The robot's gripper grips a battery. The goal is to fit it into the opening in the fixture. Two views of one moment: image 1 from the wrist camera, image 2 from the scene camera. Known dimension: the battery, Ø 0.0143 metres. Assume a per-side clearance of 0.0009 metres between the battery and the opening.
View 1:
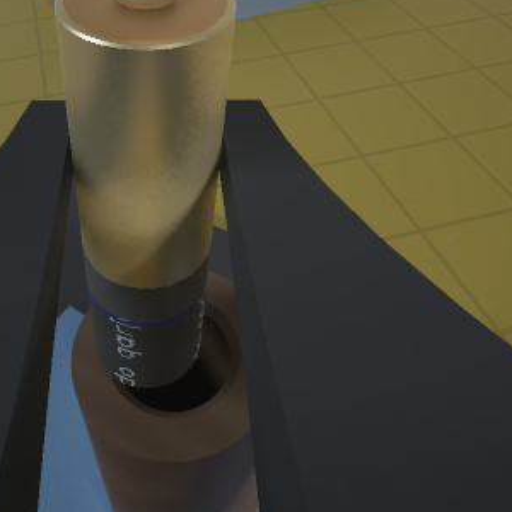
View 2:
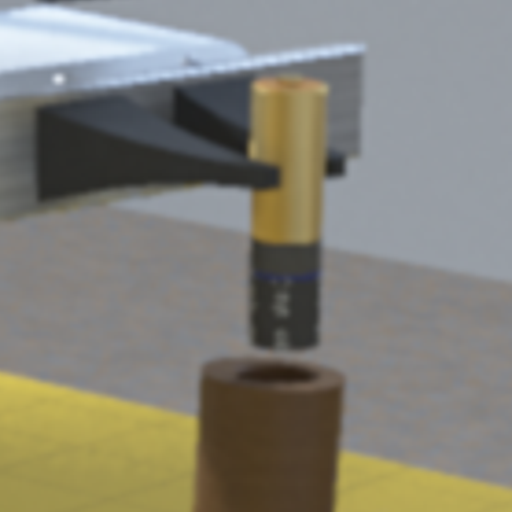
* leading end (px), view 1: (147, 336)
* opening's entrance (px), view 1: (173, 349)
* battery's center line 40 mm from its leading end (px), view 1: (146, 99)
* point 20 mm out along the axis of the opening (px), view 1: (166, 262)
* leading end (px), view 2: (283, 343)
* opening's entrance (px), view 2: (273, 372)
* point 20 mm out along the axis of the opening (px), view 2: (280, 271)
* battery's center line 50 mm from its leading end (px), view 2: (289, 83)
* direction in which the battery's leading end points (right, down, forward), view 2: [-0.03, 0.89, 0.46]
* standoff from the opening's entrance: 5 mm
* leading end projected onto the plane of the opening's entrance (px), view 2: (282, 370)
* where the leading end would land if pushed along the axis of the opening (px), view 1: (150, 356)
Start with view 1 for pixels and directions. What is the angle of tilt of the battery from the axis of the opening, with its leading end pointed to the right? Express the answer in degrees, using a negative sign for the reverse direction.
-4
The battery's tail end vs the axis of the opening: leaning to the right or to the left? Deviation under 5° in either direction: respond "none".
none
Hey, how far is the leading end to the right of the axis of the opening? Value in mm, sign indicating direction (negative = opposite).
-3
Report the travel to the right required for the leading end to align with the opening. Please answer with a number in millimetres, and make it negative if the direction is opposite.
3
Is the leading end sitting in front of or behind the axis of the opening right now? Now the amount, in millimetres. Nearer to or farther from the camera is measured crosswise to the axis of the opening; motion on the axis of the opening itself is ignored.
in front, 1 mm
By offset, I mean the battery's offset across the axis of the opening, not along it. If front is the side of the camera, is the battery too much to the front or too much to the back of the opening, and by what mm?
Too much to the front, 1 mm.
